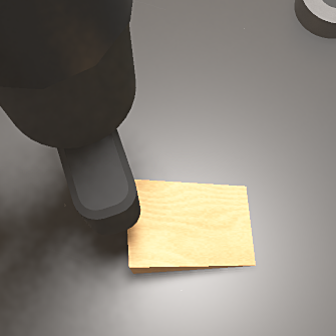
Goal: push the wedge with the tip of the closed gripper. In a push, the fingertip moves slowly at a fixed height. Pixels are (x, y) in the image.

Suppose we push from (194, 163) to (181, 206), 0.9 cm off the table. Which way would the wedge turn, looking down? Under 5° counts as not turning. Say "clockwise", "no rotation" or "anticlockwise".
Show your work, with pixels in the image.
In the image, it goes mostly down.
The center of mass is at (174, 227).
The push's line passes through the center of mass.
Pushing down, through the center of mass, slides it with almost no turn.
Answer: no rotation
